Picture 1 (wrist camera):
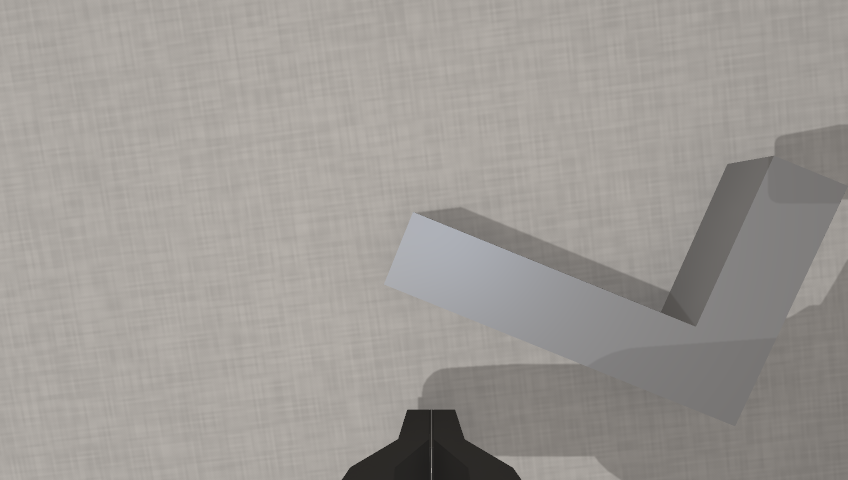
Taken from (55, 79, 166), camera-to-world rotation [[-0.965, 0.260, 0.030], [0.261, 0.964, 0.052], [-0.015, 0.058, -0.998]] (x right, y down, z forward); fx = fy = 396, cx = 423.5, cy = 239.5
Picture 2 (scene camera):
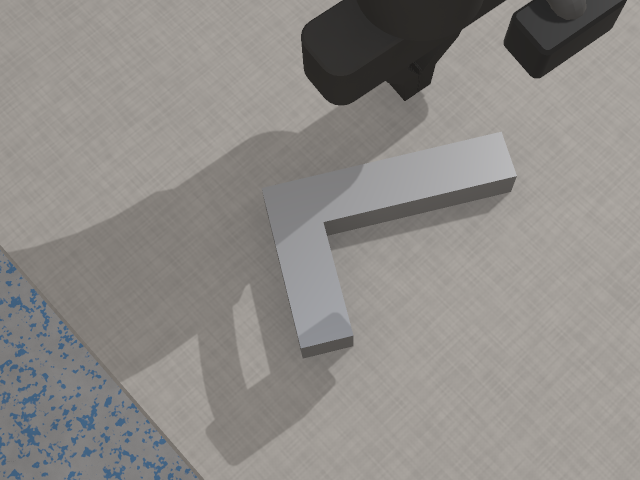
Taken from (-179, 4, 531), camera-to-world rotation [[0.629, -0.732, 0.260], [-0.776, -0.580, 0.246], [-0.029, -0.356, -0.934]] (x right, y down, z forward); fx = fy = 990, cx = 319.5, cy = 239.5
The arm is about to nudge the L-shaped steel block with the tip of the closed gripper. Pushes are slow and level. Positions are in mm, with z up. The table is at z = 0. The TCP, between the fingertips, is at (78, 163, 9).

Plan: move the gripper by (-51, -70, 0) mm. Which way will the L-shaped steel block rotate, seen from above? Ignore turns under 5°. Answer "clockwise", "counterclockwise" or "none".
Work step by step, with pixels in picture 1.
The push goes from (431, 429) to (509, 233).
In picture 1, it goes mostly up.
The center of mass is at (623, 294).
The push's line passes left of the center of mass.
Pushing up, left of the center of mass, turns it clockwise.
Answer: clockwise
